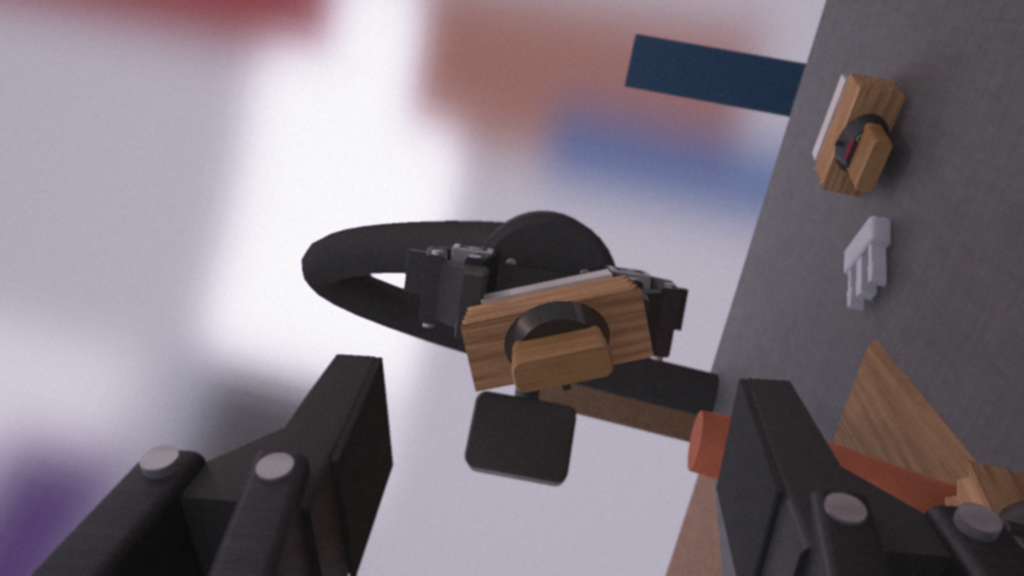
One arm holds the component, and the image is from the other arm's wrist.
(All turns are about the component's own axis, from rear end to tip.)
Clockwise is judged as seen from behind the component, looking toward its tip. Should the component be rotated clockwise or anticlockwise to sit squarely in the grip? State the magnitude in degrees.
20° anticlockwise

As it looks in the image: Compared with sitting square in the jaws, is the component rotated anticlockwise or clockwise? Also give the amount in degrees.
20° anticlockwise

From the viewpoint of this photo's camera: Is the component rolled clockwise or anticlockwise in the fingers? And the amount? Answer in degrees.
20° anticlockwise

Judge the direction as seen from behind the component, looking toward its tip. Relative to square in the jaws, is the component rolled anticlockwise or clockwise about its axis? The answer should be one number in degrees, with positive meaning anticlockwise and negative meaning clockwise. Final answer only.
-20
